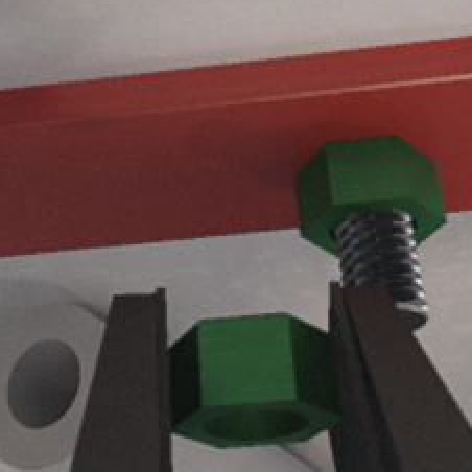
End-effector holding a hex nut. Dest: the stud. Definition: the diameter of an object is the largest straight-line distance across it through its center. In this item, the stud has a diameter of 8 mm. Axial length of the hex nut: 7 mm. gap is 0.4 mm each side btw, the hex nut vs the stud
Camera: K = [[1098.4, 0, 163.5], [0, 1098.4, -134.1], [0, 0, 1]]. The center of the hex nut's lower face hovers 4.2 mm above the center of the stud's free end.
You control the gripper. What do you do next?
Shift the hex nut 12.7 mm to the right and 10.5 mm away from the viewer. Then guide it straight on.
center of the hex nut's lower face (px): [249, 340]
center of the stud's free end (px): [388, 323]
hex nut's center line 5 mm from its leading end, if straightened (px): [254, 401]
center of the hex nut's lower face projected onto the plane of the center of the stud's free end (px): [245, 292]
